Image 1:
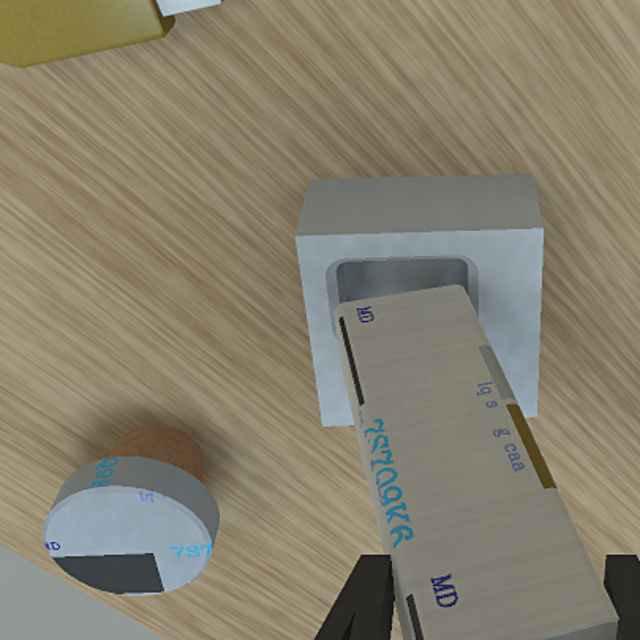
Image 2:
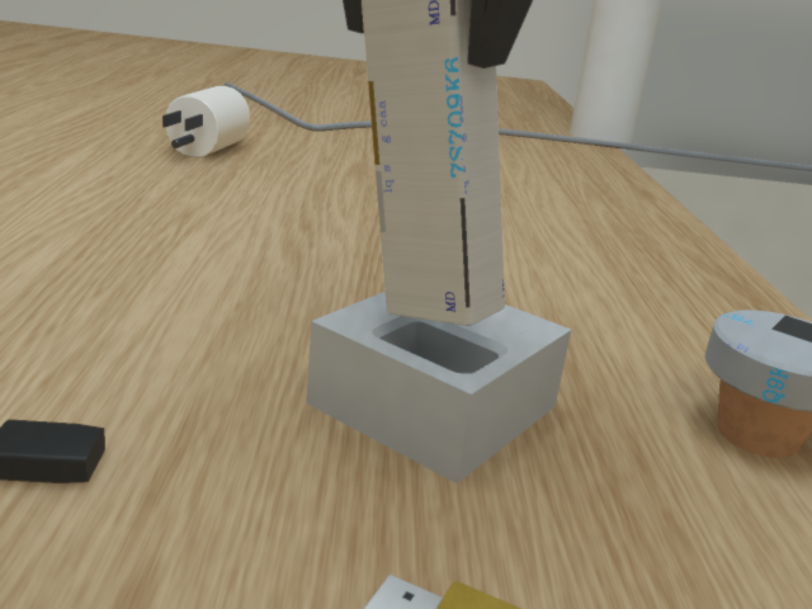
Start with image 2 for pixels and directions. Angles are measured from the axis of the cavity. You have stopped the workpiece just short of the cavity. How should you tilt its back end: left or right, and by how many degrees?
Right, 11°
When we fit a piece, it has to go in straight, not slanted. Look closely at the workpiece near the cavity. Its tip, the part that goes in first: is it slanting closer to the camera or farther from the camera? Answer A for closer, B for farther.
A
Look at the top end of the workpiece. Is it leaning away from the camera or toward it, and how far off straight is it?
Away from the camera, 7 degrees
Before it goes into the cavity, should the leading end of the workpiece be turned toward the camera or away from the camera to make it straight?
away
